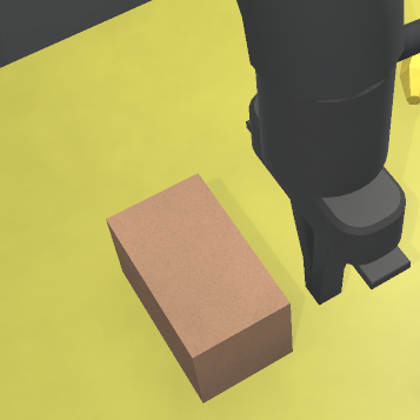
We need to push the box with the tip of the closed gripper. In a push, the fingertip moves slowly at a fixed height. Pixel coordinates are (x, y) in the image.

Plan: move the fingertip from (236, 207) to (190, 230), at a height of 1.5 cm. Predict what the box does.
It slides, and turns counterclockwise by about 15° (seen from above).
